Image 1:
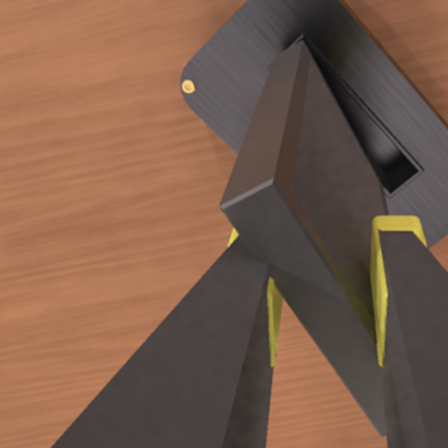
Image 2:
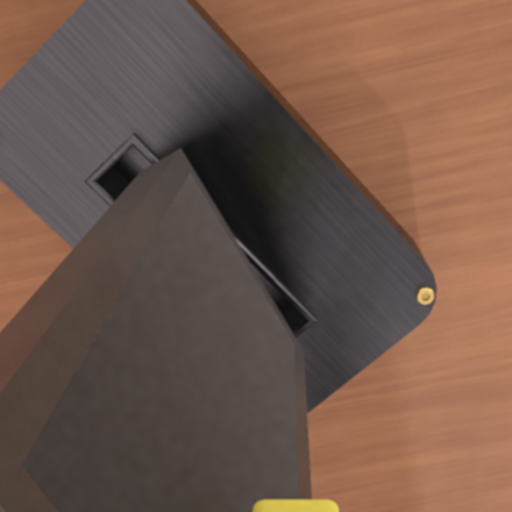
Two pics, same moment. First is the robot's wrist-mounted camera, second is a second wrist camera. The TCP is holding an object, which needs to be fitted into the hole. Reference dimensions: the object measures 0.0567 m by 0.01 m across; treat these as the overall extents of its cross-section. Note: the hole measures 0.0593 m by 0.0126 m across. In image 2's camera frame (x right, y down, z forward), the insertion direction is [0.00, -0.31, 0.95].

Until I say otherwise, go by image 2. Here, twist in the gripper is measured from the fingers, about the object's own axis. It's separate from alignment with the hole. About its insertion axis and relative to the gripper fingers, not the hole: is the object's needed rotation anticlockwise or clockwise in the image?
clockwise

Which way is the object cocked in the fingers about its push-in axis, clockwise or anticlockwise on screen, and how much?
anticlockwise, 29°

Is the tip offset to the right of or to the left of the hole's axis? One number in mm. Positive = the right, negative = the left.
6

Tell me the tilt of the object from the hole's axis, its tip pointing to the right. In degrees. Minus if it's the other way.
0

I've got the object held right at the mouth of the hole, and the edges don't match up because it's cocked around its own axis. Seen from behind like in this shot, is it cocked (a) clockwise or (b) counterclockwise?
a

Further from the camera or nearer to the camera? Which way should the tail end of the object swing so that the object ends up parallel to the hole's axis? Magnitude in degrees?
0°
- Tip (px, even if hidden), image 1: (332,124)
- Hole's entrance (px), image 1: (349,122)
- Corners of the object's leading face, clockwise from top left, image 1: (277,56), (302,42), (381,186), (359,197)
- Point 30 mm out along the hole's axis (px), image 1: (351,153)
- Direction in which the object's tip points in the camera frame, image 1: [-0.01, -0.48, 0.88]
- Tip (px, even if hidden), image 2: (226,263)
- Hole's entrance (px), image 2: (204,253)
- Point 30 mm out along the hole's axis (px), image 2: (187,305)
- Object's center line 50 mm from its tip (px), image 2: (202,370)
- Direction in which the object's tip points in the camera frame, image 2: [0.00, -0.31, 0.95]
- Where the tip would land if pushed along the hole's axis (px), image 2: (228,256)
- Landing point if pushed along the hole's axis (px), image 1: (332,120)

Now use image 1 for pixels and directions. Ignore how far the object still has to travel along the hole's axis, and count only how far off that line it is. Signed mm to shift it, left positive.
-6 mm

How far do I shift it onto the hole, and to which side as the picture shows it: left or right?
6 mm to the right
